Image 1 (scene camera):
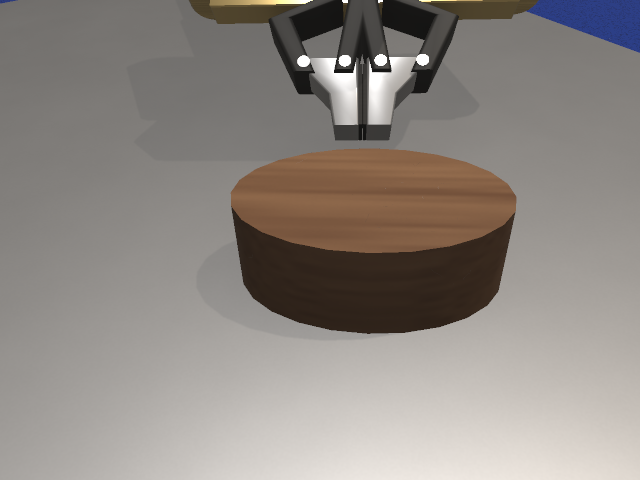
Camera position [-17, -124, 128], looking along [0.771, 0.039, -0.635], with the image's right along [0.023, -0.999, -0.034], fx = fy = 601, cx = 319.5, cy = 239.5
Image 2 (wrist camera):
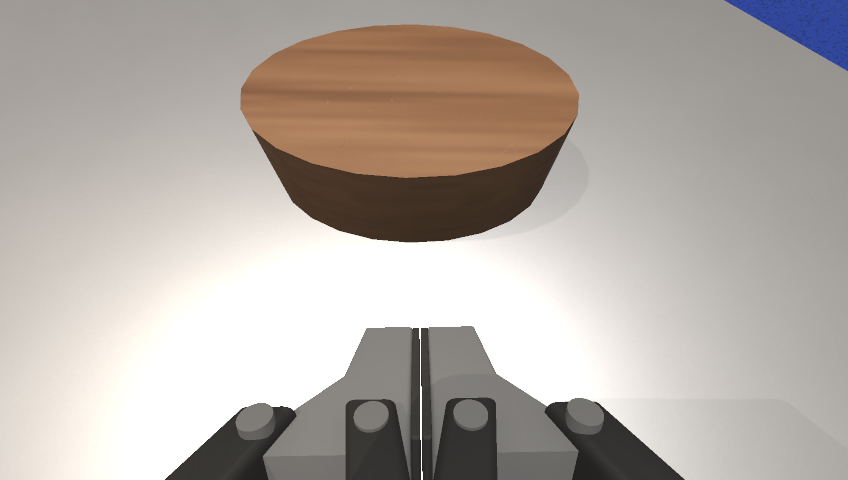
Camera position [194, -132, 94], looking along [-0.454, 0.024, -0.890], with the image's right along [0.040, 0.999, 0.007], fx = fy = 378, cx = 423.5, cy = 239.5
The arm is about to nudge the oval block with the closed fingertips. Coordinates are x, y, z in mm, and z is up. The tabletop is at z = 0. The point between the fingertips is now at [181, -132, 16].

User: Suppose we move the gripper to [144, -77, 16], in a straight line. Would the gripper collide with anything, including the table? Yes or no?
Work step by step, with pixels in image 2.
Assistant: Path of the gripper's tip: [420, 359] to [638, 195]
Height above the table: 16 mm to 16 mm
Nothing is in the way.
Answer: No

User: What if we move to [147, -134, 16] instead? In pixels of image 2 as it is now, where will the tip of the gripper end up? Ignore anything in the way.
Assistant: [405, 214]

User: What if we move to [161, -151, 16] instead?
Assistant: [330, 268]

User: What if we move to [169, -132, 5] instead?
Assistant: [418, 317]

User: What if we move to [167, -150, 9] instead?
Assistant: [338, 306]
